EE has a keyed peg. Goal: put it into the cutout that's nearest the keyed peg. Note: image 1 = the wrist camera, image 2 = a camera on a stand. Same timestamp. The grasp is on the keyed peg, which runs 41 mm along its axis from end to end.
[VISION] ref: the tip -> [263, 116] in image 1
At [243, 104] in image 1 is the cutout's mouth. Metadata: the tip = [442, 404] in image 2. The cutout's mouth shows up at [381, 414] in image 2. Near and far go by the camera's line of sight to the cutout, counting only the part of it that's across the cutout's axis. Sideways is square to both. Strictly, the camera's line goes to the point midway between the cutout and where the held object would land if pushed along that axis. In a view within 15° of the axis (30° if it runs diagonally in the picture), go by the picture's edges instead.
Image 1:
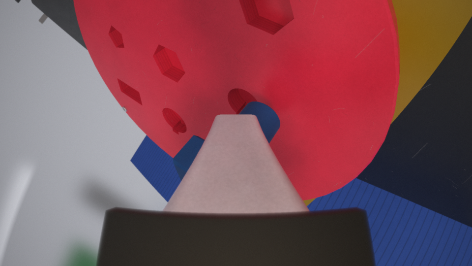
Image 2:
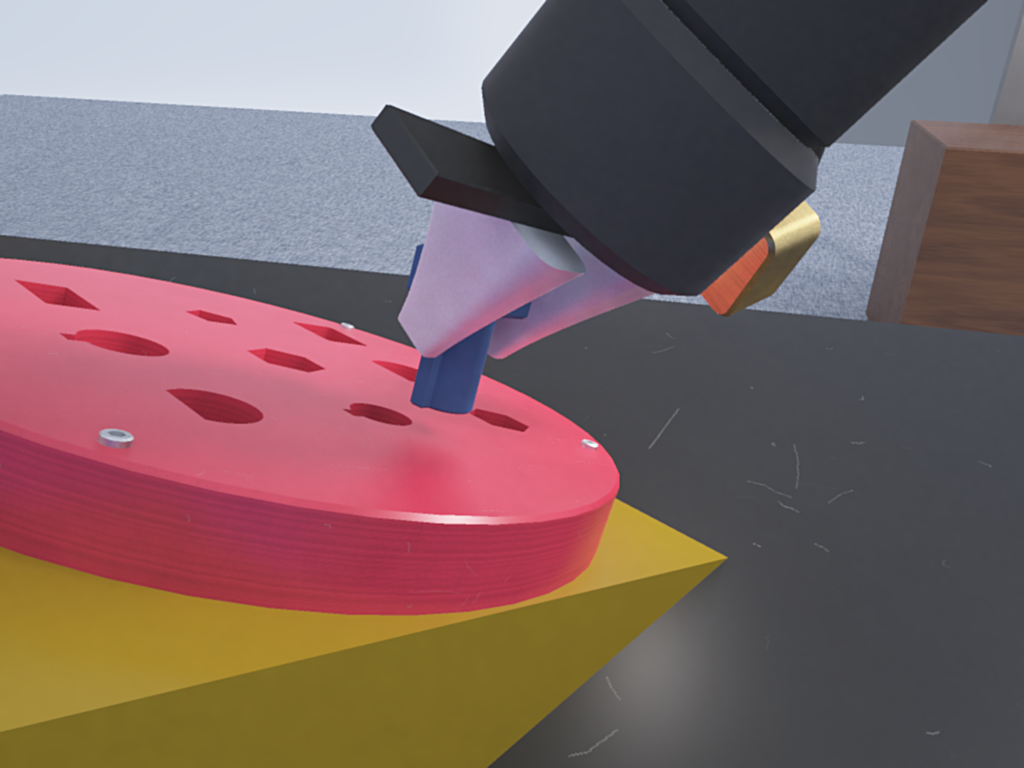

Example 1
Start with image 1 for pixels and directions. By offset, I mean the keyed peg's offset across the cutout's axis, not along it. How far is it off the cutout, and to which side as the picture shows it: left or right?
10.3 mm to the right
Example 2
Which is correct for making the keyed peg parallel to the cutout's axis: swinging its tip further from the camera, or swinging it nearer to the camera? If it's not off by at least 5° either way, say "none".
none
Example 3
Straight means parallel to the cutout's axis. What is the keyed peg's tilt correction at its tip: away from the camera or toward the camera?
The tip needs 3.0° away from the camera.
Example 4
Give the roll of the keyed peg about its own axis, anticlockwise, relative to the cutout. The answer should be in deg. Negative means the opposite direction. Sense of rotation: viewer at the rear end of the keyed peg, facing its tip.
6.6
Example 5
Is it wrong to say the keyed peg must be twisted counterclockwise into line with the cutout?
Yes
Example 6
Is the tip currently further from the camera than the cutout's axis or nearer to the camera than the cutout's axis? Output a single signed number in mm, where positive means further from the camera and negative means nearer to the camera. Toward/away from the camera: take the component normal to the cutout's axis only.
-11.9
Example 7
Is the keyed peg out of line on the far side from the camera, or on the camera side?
On the camera side, 11.9 mm.
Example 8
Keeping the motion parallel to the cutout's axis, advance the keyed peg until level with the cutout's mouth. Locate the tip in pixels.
[271, 105]
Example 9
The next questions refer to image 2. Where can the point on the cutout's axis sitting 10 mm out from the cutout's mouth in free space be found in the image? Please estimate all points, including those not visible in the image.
[390, 380]
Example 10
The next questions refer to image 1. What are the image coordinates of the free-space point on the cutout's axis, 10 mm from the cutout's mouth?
[232, 116]
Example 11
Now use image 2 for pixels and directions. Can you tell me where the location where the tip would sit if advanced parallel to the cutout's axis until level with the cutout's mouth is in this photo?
[433, 432]
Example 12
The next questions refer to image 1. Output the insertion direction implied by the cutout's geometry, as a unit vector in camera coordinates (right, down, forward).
[0.53, -0.65, 0.54]
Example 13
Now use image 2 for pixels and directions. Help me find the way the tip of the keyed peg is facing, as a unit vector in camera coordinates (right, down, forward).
[-0.26, 0.94, 0.20]
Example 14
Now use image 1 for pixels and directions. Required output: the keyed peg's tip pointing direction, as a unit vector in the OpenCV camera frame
[0.54, -0.68, 0.50]
